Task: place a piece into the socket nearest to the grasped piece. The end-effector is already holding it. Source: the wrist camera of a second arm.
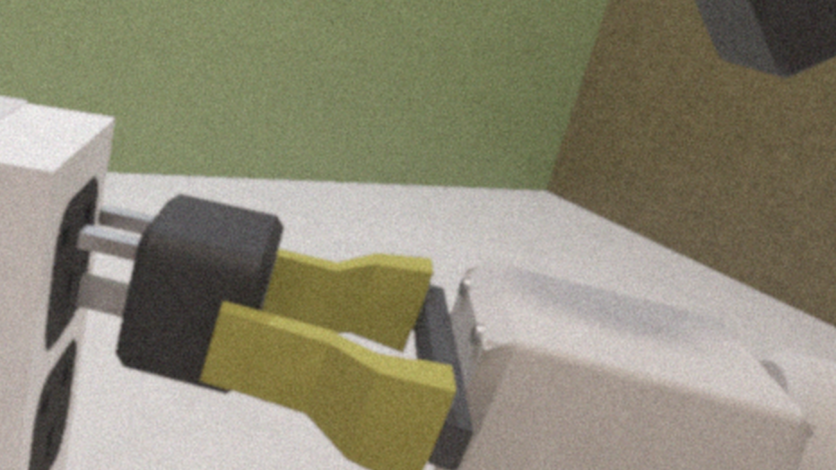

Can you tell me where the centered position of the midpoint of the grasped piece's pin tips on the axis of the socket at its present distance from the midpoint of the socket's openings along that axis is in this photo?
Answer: (82, 264)

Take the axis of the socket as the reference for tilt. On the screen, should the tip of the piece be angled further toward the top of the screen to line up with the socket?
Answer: No

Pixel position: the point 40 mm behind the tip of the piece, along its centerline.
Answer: (242, 299)

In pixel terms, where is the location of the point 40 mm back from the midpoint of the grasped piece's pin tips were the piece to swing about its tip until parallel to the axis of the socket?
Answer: (244, 292)

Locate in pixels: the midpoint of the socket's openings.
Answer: (72, 262)

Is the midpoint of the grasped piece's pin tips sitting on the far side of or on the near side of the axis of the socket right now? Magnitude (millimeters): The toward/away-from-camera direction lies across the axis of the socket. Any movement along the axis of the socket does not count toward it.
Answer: Can't tell exactly from this view: somewhere between 4.0 mm to the near side and 7.0 mm to the far side. I'd look again from closer, or from another side.

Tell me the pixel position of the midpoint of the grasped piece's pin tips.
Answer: (83, 260)

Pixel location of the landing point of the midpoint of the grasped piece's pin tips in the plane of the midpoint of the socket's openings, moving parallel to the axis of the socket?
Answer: (74, 259)
